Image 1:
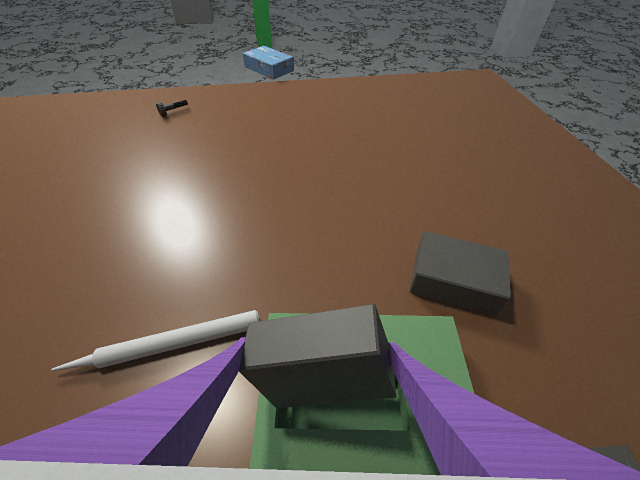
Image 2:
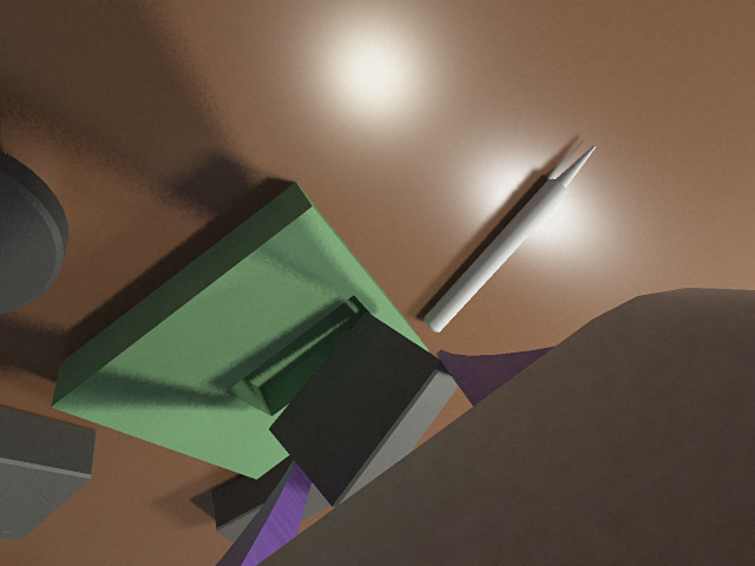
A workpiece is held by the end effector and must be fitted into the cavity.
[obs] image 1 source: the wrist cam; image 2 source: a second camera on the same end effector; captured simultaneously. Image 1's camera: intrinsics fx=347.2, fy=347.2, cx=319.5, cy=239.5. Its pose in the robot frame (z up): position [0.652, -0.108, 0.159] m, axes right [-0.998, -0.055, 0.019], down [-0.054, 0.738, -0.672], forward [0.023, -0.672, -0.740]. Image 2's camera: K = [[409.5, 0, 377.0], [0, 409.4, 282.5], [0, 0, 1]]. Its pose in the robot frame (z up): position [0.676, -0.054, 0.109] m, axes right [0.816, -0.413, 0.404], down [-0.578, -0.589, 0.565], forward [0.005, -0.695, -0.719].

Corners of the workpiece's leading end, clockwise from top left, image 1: (283,366), (389,353), (394,396), (278,406)
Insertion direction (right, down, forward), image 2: [-0.40, -0.56, 0.72]
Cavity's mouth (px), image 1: (341,397)
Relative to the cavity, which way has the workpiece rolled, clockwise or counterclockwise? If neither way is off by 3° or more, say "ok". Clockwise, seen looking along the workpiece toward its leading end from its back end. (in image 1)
ok
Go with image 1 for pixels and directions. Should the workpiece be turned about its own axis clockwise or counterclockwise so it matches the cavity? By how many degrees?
1° counterclockwise
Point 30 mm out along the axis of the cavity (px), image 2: (340,434)
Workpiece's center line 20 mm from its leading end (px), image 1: (318,354)
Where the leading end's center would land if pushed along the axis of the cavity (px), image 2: (323,358)
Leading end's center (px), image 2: (331,377)
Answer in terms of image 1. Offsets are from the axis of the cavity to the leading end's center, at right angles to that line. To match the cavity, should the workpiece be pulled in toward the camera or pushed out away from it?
Pulled in
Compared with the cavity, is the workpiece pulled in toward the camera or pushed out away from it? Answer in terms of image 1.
Pushed out
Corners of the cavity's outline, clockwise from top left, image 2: (225,392), (353,294), (386,330), (271,416)
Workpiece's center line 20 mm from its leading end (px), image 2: (372,413)
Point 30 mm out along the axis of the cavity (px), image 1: (347,366)
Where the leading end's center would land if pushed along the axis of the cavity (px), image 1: (333,388)
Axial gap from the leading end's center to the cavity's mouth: 8.8 mm
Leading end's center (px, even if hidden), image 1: (334,380)
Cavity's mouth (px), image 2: (310,359)
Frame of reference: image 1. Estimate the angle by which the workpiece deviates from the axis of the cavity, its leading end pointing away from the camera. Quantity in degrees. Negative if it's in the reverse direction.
-1
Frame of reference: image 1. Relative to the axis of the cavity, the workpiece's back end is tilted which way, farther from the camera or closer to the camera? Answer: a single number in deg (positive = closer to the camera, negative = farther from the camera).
-1
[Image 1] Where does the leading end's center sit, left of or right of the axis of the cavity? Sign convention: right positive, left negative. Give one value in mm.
-3.7
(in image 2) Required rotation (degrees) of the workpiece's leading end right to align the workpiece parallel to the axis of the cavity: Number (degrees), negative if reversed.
+19
